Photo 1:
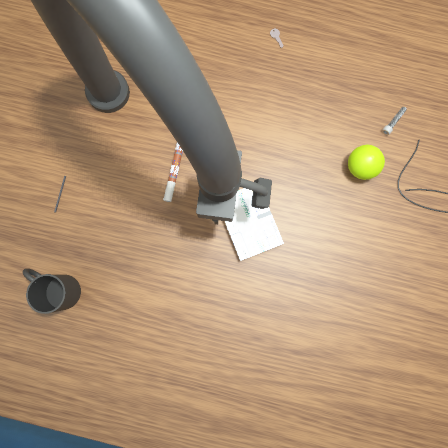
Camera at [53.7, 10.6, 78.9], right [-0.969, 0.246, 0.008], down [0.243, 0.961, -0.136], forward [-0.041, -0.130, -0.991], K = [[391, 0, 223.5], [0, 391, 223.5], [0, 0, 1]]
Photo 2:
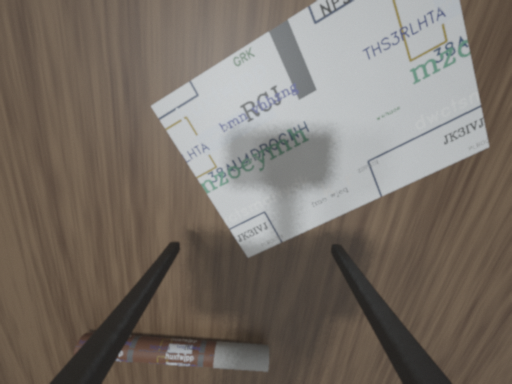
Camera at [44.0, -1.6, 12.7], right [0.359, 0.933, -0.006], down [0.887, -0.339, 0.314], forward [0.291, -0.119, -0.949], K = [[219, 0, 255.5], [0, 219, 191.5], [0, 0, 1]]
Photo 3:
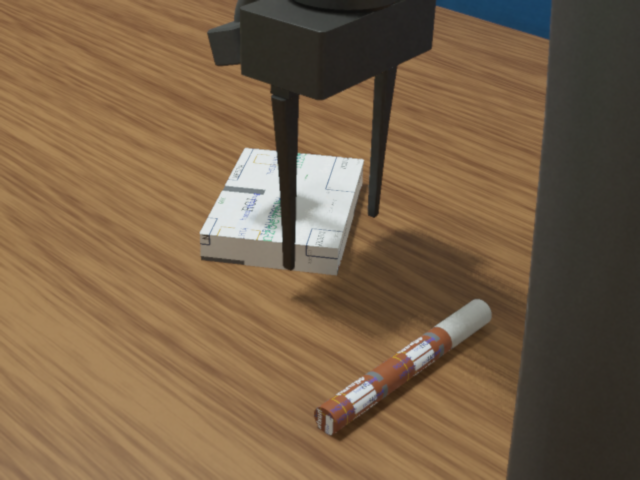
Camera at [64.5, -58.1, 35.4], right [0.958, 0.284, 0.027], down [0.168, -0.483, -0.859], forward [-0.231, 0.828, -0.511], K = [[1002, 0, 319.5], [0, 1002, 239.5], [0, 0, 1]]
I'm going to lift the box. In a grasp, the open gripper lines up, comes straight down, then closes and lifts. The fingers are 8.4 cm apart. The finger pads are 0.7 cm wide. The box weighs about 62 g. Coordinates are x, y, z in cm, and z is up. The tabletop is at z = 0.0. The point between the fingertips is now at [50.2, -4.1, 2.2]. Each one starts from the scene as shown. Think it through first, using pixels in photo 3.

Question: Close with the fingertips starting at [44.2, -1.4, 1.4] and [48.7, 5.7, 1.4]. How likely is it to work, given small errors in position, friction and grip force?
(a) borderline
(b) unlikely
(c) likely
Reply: Open fingertips: [259, 216] and [348, 181]
Their height above the table: 1.4 cm
Way in: a finger hits the box at [350, 175].
Answer: b

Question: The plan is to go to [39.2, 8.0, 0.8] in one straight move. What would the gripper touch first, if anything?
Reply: Path of the gripper's tip: [332, 240] to [239, 157]
Height above the table: 2.2 cm to 0.8 cm
After 2.4 cm, a finger hits the box at [351, 200].
Answer: The box
